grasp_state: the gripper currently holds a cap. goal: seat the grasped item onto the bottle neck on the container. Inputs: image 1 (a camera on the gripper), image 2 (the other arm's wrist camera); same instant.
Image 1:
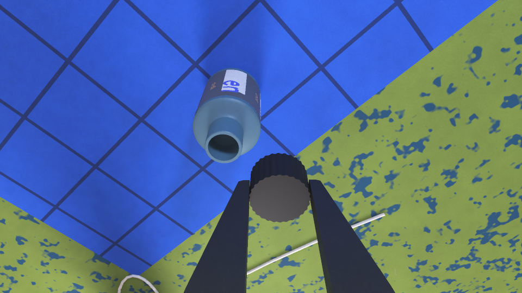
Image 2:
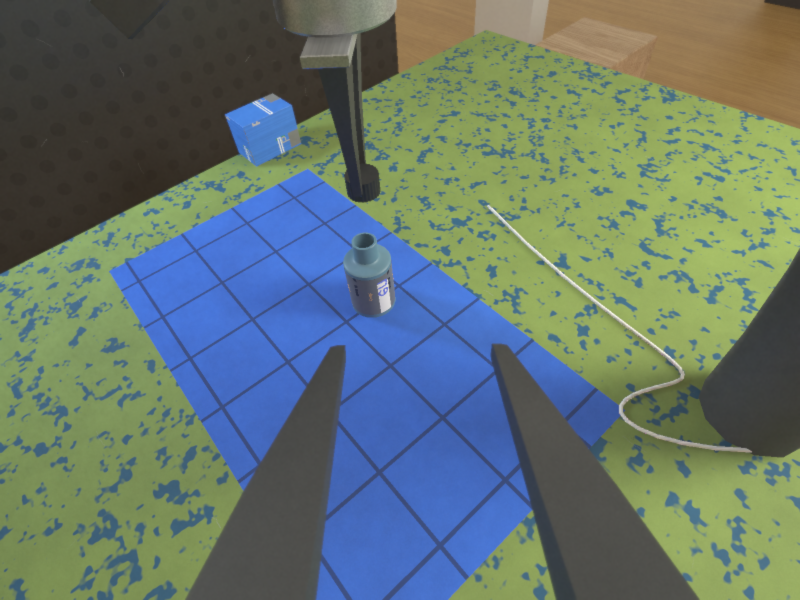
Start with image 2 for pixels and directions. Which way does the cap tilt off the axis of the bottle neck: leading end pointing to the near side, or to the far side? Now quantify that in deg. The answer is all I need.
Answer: far side, 1°

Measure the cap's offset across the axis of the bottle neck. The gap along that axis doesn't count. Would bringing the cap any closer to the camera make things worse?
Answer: No

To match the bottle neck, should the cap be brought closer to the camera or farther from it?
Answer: Closer

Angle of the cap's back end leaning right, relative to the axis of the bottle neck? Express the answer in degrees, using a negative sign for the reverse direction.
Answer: 0

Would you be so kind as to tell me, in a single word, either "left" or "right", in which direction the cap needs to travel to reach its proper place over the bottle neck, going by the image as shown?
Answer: left

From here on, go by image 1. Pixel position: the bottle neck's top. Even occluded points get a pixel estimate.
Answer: [223, 147]

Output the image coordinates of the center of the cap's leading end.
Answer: [278, 176]

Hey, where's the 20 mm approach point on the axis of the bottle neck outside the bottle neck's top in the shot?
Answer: [219, 170]

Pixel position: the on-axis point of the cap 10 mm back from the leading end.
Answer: [279, 190]

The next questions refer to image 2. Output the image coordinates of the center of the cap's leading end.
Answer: [363, 191]

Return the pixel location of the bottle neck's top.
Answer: [363, 240]

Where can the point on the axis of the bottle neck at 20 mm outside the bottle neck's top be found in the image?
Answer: [360, 219]

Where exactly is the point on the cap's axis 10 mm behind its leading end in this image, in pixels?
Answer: [362, 180]

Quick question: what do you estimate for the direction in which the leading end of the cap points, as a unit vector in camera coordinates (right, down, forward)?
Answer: [0.06, 0.62, 0.78]

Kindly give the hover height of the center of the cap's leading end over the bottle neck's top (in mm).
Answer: 24.0 mm

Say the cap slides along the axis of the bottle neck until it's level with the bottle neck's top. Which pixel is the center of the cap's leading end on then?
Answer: [367, 217]

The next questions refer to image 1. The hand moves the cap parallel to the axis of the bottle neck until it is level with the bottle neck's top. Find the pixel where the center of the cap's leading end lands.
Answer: [276, 148]
